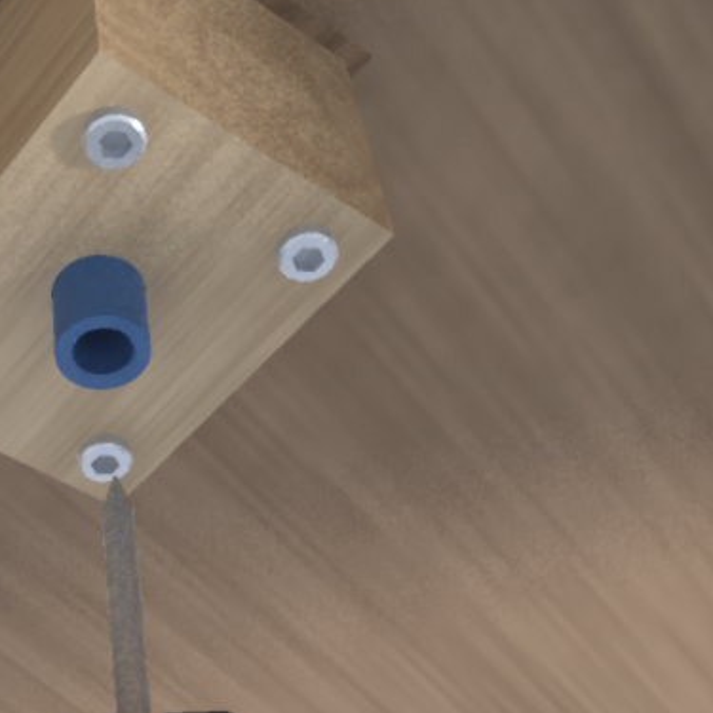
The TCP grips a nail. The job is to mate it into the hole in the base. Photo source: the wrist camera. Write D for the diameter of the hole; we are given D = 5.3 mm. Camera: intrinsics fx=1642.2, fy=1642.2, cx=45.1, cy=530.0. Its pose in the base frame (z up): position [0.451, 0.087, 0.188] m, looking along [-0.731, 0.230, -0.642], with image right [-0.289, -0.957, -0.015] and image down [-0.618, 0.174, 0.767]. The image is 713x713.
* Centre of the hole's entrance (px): (103,353)
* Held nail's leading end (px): (115,476)
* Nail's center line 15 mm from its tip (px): (125,605)
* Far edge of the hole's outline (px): (104,376)
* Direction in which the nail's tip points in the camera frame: [-0.03, -0.76, 0.65]
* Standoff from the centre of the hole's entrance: 2.5 mm
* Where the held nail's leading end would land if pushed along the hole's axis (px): (113,457)

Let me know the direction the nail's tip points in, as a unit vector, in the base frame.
[0.00, 0.05, -1.00]

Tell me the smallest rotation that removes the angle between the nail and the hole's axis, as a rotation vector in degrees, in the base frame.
[1, 2, 0]

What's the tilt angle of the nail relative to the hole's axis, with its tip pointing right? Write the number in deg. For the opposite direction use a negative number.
0

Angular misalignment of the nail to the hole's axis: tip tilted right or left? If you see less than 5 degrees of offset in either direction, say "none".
none

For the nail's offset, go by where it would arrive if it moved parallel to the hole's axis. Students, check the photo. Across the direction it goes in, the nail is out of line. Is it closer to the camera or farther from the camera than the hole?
Farther

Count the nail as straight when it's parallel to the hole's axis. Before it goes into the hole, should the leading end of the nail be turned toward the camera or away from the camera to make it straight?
away

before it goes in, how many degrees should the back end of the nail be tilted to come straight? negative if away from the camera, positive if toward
+2°

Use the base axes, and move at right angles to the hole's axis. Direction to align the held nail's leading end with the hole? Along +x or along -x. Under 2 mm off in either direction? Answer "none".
+x
